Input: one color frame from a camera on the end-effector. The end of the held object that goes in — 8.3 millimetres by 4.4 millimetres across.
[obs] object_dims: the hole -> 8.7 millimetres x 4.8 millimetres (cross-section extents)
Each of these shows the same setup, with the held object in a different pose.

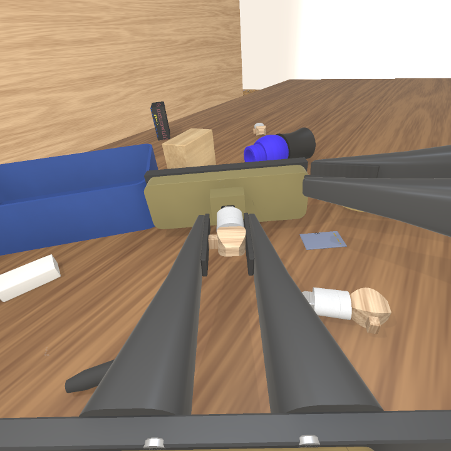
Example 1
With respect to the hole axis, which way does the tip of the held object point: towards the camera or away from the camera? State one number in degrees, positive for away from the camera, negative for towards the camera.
1
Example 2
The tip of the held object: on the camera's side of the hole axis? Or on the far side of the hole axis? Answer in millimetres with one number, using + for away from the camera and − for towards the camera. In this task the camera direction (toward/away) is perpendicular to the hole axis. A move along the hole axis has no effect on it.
-4
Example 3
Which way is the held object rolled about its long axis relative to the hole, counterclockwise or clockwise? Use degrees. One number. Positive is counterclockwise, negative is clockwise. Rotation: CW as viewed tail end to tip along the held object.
-4
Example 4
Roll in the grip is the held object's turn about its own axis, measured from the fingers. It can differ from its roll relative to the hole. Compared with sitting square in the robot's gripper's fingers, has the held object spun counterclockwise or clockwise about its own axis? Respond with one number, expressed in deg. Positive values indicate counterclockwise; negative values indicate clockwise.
0
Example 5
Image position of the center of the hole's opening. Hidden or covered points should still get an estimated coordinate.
(228, 208)
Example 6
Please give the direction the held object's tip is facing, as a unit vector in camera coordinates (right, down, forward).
[-0.03, -0.57, 0.82]

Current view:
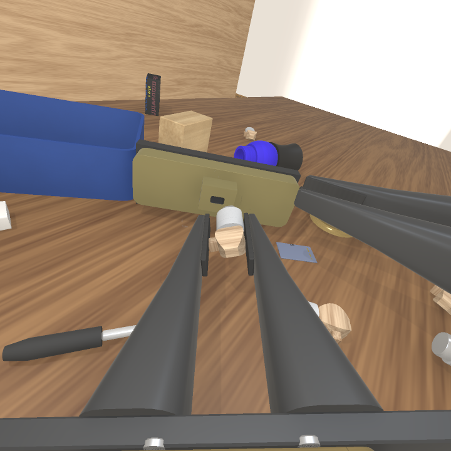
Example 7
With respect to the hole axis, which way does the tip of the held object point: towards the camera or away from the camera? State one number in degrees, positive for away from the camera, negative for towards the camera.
0
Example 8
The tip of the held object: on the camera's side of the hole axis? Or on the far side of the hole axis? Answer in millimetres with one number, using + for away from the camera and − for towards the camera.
2
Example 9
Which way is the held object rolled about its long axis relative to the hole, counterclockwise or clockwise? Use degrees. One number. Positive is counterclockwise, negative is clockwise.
22
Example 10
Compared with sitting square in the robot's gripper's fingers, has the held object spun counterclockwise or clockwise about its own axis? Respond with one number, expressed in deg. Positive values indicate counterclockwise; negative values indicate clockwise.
9
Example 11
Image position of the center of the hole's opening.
(217, 200)
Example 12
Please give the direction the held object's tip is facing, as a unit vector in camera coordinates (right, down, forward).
[-0.03, -0.59, 0.81]

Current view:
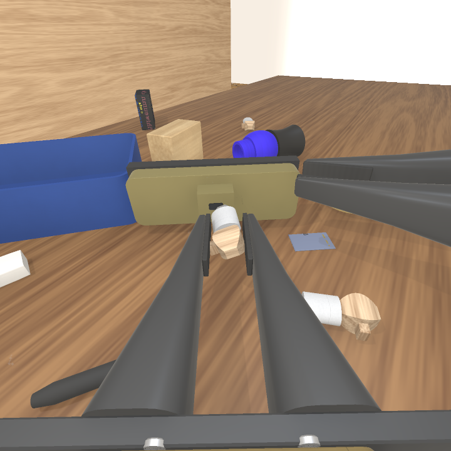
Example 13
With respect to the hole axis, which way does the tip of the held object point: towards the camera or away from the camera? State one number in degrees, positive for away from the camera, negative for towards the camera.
0
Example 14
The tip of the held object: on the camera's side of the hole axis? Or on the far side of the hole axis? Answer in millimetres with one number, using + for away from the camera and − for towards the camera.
1
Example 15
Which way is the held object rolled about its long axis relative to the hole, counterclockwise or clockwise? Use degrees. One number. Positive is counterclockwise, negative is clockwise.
17
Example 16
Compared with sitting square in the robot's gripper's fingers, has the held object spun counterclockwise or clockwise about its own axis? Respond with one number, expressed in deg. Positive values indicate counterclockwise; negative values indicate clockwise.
17
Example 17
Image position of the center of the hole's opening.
(216, 206)
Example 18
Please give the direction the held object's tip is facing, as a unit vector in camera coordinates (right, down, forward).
[-0.13, -0.60, 0.79]

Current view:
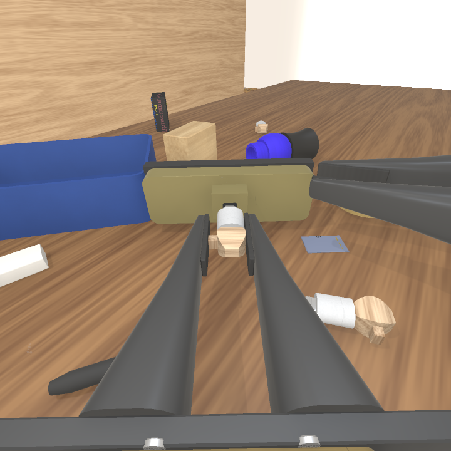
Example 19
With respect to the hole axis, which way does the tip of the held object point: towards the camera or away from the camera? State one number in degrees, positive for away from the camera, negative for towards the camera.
0
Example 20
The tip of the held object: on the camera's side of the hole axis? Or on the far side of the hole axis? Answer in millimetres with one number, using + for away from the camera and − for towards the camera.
0
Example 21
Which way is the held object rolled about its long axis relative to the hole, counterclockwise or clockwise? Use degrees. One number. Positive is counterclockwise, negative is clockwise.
0
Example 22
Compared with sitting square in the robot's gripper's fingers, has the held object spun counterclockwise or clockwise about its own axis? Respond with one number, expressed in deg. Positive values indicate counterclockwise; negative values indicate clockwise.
0
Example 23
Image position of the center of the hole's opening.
(229, 206)
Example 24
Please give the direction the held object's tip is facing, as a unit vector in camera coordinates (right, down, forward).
[-0.01, -0.59, 0.80]

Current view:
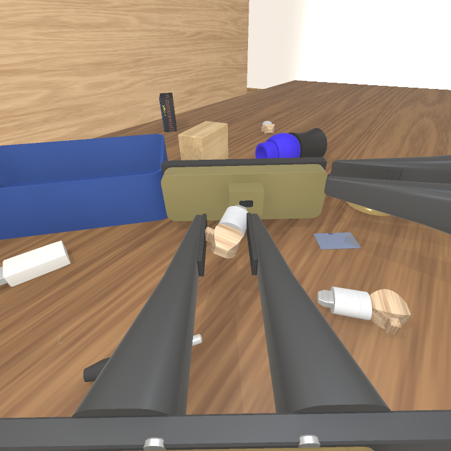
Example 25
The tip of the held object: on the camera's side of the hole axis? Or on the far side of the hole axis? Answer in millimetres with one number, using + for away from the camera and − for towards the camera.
-2
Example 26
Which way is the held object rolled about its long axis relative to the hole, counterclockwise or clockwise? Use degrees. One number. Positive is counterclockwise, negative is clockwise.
-15
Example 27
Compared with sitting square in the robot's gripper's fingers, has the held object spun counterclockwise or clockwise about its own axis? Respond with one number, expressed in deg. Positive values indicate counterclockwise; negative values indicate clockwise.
-15
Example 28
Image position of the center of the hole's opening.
(246, 203)
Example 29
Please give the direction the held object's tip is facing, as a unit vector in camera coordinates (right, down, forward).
[0.29, -0.58, 0.76]

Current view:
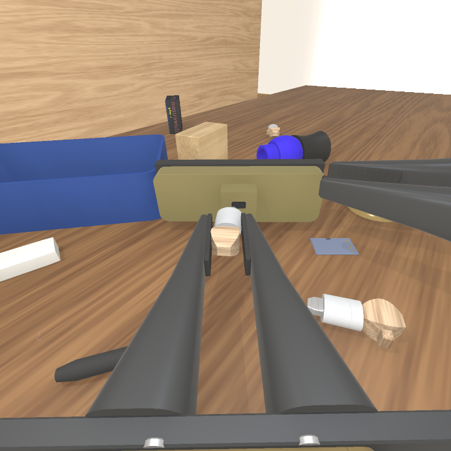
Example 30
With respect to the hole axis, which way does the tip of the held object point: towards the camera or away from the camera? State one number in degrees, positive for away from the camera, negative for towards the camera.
1
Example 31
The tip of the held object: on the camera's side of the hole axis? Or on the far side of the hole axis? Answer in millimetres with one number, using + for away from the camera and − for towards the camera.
1
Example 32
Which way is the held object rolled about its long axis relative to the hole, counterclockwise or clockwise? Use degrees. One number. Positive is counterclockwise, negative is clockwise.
0
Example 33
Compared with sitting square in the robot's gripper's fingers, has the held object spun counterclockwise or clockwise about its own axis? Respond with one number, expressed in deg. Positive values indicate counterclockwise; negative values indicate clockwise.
0
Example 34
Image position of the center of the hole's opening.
(238, 205)
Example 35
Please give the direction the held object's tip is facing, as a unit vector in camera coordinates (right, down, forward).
[0.10, -0.56, 0.82]

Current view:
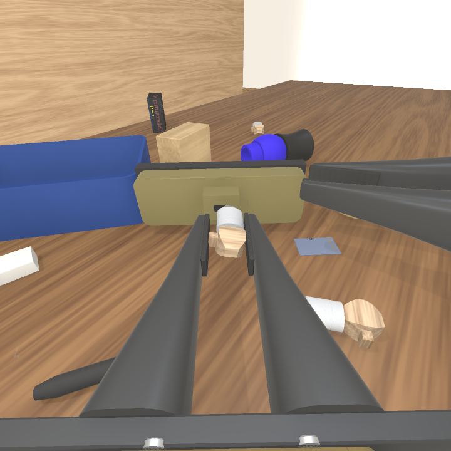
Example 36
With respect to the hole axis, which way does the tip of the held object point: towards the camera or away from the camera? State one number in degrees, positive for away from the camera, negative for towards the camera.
0
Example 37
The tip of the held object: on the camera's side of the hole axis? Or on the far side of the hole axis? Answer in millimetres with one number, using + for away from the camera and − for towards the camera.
-1
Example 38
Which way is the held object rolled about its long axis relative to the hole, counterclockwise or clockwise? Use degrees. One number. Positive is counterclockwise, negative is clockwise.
-10
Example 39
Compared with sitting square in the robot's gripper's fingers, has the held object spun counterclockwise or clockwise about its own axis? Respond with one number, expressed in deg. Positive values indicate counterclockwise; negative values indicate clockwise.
-10
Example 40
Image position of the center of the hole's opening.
(221, 208)
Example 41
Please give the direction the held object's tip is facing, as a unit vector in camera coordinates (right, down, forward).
[-0.01, -0.59, 0.80]

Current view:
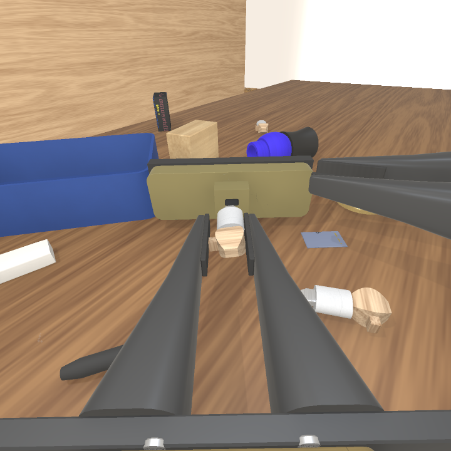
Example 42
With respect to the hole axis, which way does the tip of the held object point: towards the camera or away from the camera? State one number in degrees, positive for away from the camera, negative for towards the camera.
0
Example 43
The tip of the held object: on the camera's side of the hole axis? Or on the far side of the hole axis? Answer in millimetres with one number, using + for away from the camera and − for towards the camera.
-1
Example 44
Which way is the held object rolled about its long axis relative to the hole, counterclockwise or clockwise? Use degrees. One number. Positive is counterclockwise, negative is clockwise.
8
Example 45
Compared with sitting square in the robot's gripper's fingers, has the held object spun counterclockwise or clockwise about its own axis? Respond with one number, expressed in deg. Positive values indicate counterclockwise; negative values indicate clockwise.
8
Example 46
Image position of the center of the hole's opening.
(231, 202)
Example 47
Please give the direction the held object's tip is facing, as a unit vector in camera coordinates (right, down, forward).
[-0.01, -0.59, 0.80]
